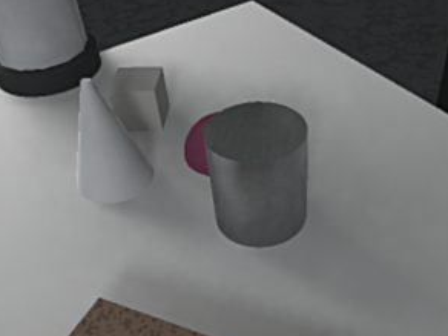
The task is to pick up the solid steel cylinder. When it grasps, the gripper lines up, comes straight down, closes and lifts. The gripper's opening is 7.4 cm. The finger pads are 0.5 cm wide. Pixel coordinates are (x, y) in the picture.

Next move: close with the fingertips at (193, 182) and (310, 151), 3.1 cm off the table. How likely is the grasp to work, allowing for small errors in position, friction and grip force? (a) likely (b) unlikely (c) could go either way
c
